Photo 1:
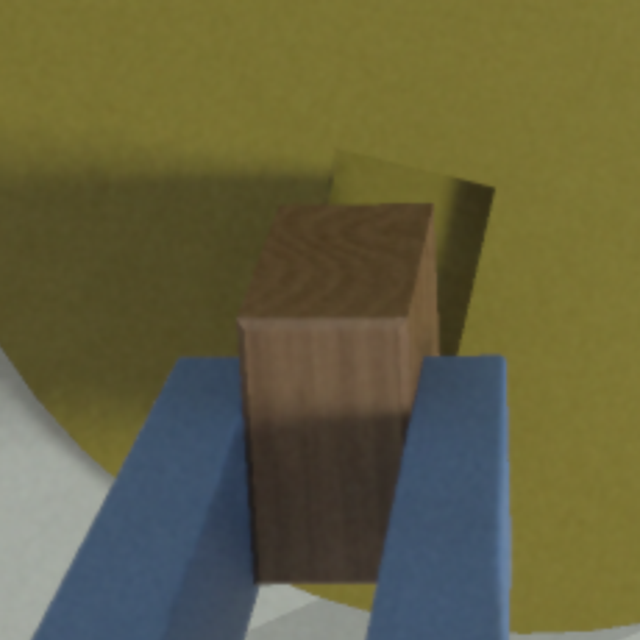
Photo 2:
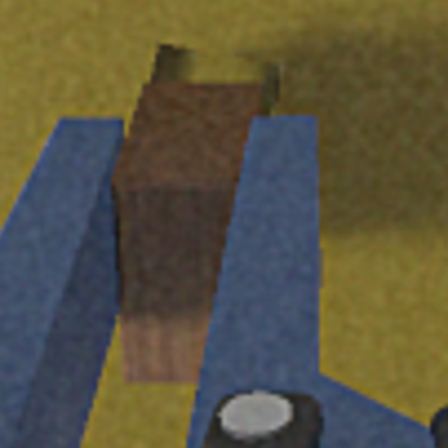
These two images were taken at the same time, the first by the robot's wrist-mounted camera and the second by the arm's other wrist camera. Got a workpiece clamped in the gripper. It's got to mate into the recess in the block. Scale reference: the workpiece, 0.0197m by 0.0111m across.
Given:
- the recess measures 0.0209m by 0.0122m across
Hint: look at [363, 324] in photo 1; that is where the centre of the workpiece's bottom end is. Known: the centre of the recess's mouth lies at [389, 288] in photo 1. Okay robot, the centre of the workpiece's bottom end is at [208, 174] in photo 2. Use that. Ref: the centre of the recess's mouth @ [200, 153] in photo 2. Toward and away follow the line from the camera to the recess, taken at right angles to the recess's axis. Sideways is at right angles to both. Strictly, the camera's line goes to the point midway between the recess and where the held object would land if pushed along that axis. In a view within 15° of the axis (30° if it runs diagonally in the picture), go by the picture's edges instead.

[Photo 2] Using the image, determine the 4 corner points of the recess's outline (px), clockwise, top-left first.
[158, 42], [284, 65], [241, 259], [117, 239]
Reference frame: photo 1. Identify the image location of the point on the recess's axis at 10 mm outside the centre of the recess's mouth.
[363, 353]
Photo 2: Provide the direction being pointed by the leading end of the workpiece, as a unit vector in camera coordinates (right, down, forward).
[-0.04, -0.33, 0.94]
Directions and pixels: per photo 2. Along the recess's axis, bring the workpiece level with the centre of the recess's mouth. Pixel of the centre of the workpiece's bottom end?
[209, 151]
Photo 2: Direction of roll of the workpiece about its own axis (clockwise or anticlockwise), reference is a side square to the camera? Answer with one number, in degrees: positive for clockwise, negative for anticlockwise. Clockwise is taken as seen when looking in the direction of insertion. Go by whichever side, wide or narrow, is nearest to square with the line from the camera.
-14
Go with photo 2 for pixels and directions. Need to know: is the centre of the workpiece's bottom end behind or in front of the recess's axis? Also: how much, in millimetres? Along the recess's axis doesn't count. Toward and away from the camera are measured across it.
0 mm
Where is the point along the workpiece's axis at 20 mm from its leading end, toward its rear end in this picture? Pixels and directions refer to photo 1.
[329, 452]
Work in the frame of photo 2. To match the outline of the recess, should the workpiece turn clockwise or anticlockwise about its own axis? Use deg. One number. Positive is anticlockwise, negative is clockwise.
-13
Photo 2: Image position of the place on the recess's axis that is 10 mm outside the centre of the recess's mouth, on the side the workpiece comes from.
[197, 195]
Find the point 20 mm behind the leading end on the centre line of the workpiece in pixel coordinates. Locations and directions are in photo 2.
[182, 282]
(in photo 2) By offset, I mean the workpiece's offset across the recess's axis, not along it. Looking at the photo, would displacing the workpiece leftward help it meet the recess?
Yes
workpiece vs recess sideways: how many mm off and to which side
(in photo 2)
1 mm, right
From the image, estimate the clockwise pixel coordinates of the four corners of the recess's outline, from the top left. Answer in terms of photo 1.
[334, 147], [495, 187], [442, 422], [287, 385]
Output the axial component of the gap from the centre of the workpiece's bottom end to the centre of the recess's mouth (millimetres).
6 mm
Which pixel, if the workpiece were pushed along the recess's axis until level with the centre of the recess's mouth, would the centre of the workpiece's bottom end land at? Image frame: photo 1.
[377, 289]
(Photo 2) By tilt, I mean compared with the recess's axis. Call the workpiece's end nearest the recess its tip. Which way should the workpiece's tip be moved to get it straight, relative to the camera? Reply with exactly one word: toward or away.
away
